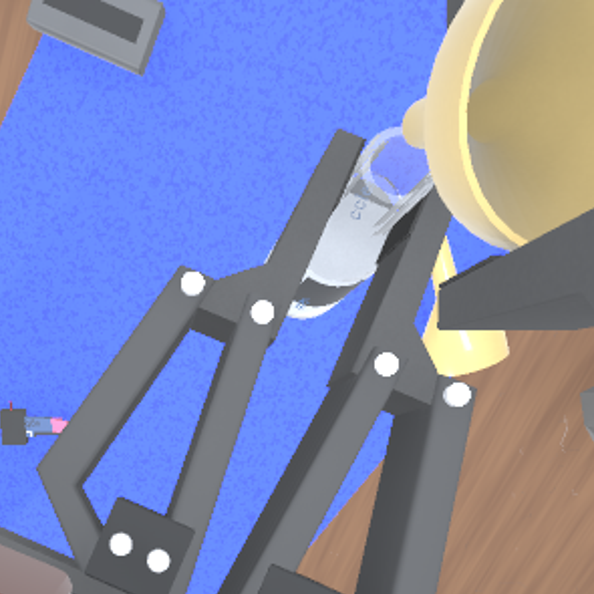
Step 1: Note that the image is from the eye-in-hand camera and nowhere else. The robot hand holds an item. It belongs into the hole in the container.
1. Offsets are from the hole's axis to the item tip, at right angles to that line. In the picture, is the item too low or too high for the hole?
It's too high in the picture.

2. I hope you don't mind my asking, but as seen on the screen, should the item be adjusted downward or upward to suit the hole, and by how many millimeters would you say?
Downward, 3.7 mm

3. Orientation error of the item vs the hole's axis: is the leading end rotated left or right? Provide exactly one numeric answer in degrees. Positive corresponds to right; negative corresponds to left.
-1

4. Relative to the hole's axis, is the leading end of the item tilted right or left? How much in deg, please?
1° left

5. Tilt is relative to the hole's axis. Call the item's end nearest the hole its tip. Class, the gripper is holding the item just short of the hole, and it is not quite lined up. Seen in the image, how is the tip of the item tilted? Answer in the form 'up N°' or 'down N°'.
up 22°

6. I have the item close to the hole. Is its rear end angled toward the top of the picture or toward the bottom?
Bottom

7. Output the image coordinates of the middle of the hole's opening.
(400, 165)

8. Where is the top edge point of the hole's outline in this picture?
(400, 135)

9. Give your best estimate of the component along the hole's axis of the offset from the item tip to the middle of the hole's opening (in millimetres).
9.2

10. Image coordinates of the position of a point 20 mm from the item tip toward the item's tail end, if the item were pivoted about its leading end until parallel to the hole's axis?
(477, 60)

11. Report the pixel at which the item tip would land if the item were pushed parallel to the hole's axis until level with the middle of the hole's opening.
(406, 145)
